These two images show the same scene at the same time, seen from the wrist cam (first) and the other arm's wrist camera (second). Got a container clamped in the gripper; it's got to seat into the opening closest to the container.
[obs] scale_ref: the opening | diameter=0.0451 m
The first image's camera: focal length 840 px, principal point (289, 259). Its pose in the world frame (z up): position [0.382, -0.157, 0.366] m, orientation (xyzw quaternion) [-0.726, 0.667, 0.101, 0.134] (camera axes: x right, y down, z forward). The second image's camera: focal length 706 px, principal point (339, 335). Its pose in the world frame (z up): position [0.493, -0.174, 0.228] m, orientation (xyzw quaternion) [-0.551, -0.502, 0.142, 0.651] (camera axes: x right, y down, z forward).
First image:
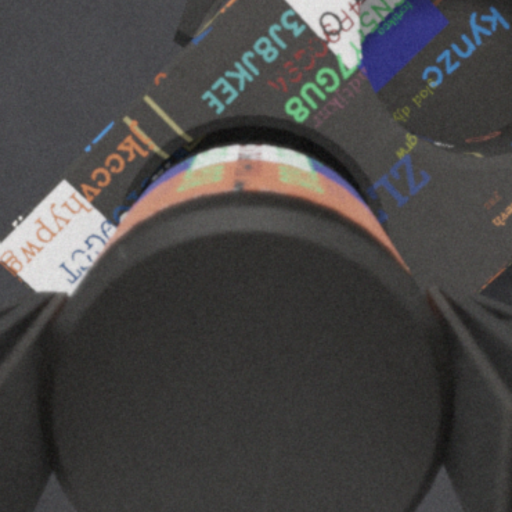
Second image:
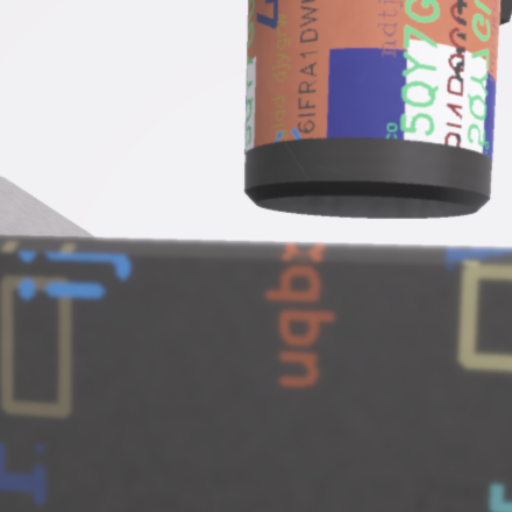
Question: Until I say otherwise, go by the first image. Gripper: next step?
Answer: It's lined up and straight, so guide it straight in.
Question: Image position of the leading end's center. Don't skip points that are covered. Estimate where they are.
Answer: (251, 270)
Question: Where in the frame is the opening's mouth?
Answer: (252, 254)
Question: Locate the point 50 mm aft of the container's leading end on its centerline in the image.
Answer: (248, 396)
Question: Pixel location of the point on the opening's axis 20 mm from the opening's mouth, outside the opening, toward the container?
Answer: (251, 287)
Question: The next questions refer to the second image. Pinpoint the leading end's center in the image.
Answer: (366, 209)
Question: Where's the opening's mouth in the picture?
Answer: (363, 267)
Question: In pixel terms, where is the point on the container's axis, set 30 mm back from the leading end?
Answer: (372, 36)
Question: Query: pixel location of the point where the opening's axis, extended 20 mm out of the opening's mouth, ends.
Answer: (367, 154)
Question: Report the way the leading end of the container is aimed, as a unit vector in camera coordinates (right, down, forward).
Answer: [-0.03, 1.00, 0.08]
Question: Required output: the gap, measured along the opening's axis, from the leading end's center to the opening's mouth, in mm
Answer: 10.4 mm
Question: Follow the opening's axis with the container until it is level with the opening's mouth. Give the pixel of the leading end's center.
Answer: (364, 267)
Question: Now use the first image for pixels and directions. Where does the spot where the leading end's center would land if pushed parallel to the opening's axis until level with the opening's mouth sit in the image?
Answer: (251, 254)
